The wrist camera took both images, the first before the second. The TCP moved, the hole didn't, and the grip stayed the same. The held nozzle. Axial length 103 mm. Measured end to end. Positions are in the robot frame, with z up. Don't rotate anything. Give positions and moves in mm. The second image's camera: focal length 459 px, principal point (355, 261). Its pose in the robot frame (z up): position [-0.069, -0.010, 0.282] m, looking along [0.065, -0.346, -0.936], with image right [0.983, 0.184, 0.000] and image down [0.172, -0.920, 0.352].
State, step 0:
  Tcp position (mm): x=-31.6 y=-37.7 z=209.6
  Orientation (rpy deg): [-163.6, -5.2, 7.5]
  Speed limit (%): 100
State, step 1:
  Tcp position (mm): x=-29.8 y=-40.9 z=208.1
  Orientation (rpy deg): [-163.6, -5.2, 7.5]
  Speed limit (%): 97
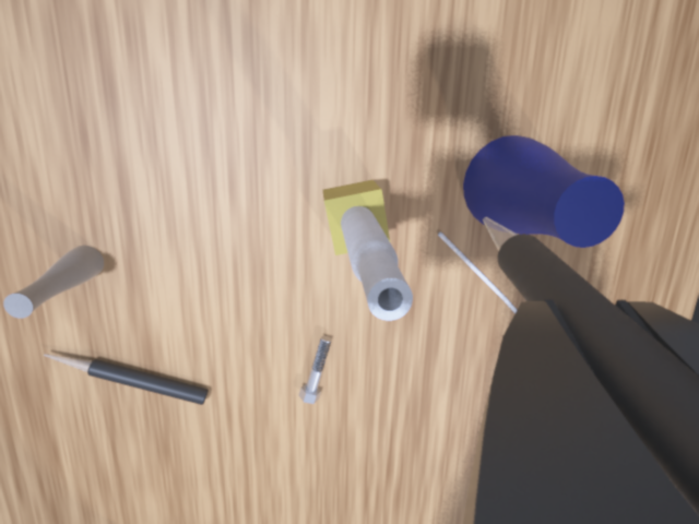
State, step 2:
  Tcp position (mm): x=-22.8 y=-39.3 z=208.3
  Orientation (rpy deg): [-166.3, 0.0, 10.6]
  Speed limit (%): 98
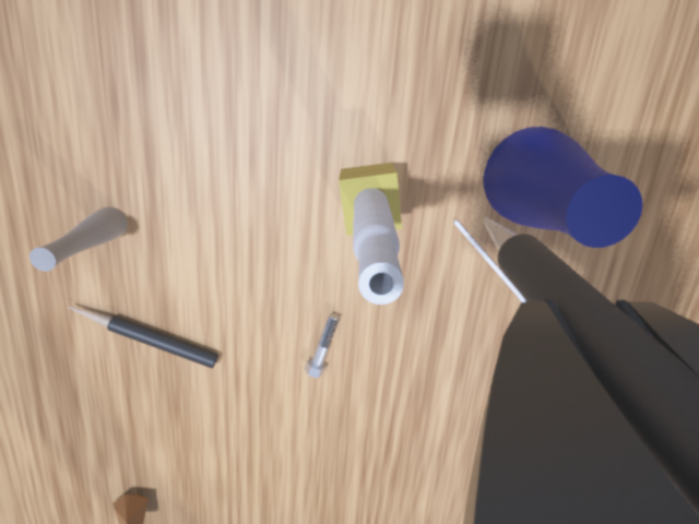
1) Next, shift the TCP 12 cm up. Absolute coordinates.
x=-22.8 y=-39.3 z=328.3

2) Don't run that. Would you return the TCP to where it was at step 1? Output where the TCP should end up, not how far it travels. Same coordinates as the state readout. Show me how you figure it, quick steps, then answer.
Now at x=-22.8 y=-39.3 z=208.3
Move by x=-7.0 y=-1.6 z=-0.2
x: -22.8 - 7.0 = -29.8
y: -39.3 - 1.6 = -40.9
z: 208.3 - 0.2 = 208.1
Answer: x=-29.8 y=-40.9 z=208.1

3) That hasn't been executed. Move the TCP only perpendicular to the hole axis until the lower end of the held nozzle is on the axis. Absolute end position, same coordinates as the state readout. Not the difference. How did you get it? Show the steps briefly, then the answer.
Now at x=-22.8 y=-39.3 z=208.3
Move by x=-25.5 y=-28.0 z=0.0
x: -22.8 - 25.5 = -48.3
y: -39.3 - 28.0 = -67.3
z: 208.3 + 0.0 = 208.3
Answer: x=-48.3 y=-67.3 z=208.3

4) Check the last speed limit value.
98%
